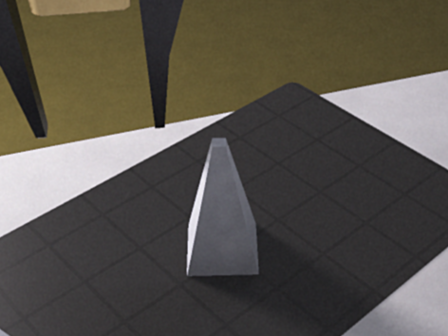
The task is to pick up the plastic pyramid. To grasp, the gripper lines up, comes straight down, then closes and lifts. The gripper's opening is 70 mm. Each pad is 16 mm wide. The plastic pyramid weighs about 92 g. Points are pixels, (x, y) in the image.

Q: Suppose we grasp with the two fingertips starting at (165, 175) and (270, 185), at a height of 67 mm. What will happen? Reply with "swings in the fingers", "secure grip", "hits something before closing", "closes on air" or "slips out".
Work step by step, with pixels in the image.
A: Way in: clear.
The fingers overlap it by 31 mm from their tips.
Width at the pads: 23 mm
Once gripped, the pads press on it about 15° from head-on.
Weight: about 92 g
Center of mass: (221, 220), 1 mm horizontally from the middle of where it's gripped
The pads can hold that.
Answer: secure grip
